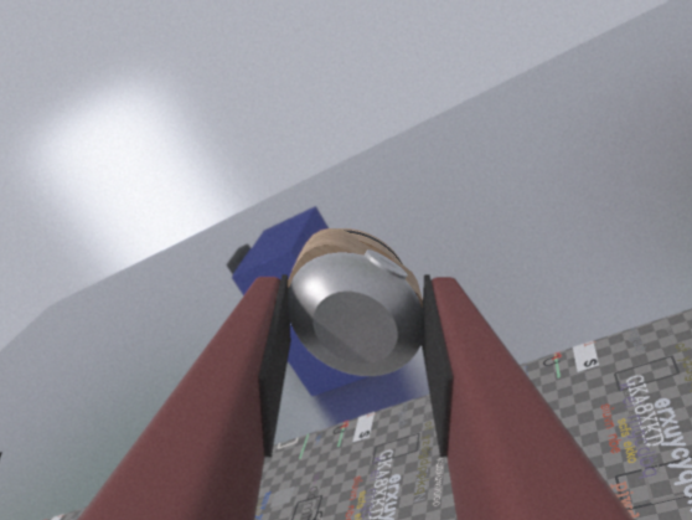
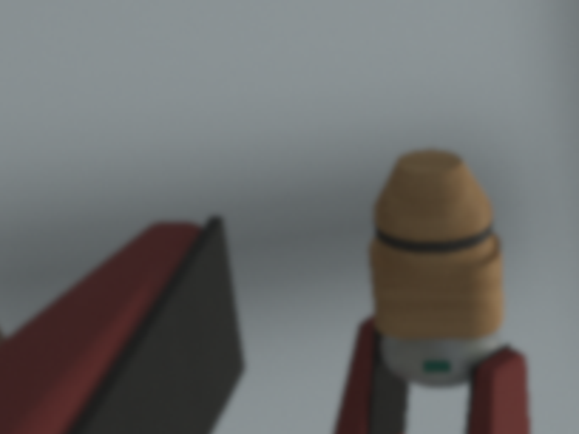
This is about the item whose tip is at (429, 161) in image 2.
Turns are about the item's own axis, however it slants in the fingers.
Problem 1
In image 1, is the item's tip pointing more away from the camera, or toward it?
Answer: away
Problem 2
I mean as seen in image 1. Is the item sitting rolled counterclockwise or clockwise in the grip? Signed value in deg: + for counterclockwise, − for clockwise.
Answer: -31.0
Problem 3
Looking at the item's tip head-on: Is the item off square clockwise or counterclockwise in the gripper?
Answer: counterclockwise
